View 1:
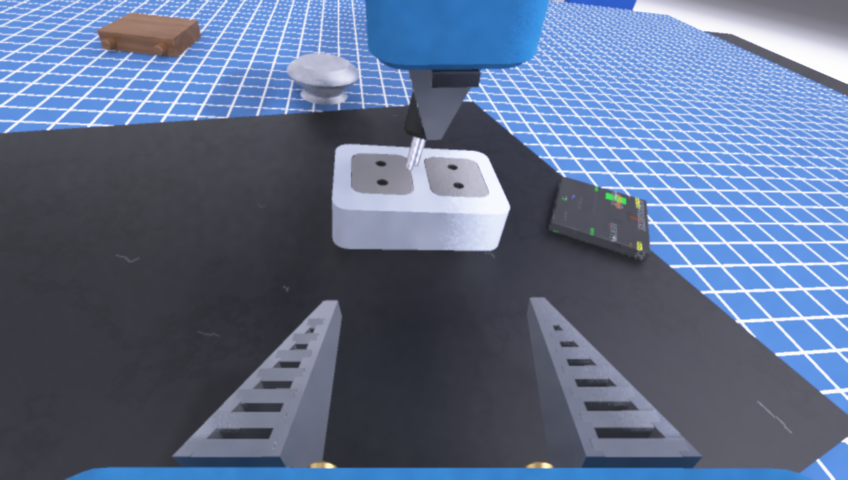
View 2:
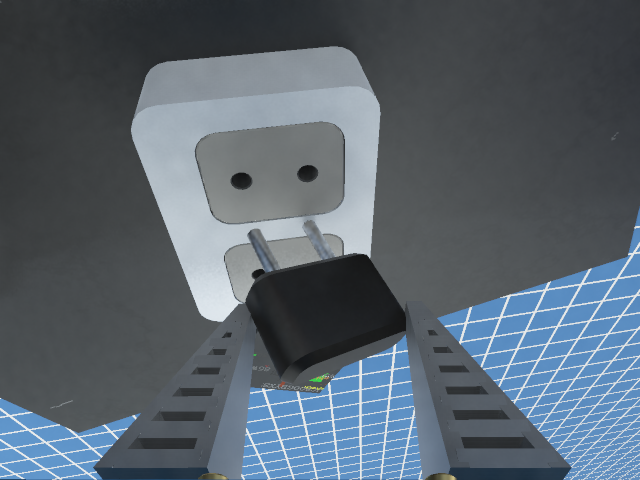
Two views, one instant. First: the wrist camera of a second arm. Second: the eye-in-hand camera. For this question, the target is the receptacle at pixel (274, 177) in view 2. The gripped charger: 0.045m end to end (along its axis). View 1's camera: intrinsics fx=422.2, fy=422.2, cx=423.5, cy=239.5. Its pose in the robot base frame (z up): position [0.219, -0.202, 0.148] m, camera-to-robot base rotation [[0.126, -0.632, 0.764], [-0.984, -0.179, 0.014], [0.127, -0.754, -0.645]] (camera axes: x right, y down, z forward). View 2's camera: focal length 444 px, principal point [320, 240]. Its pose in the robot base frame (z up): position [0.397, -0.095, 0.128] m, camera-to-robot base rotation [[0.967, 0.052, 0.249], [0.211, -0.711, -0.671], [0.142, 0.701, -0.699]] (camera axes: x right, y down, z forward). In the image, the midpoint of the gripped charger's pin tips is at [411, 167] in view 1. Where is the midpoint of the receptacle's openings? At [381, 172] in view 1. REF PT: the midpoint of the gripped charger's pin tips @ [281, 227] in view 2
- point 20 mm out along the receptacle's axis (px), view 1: [384, 139]
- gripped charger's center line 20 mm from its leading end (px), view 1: [421, 130]
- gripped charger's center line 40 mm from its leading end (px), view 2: [344, 340]
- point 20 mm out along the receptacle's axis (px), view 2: [280, 224]
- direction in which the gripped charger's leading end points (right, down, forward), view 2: [-0.46, -0.76, 0.47]
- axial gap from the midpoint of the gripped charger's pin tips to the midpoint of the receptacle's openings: 4 mm
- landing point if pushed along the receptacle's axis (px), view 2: [280, 218]
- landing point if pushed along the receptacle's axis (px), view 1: [410, 173]
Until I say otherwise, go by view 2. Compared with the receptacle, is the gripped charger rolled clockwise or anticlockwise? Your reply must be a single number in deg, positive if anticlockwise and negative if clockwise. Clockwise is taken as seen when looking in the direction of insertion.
-20
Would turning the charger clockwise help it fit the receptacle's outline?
No.
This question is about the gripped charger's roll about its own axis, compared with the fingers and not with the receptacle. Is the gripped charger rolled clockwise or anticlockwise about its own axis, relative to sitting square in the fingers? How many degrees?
clockwise, 25°
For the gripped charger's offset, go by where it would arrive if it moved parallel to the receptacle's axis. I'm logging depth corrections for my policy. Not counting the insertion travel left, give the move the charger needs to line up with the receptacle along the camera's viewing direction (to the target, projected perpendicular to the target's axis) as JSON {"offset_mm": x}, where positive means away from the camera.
{"offset_mm": -16}
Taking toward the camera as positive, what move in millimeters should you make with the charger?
16 mm
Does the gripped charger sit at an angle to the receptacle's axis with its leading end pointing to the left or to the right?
left
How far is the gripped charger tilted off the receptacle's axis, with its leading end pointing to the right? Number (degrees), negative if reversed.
-19
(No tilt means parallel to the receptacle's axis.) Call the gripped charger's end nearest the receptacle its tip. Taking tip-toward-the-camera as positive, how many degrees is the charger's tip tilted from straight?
13 degrees
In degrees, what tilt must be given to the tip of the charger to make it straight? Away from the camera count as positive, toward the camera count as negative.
+13°
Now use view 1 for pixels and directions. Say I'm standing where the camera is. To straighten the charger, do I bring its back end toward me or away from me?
Toward
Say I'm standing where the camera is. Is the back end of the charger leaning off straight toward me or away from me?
Away
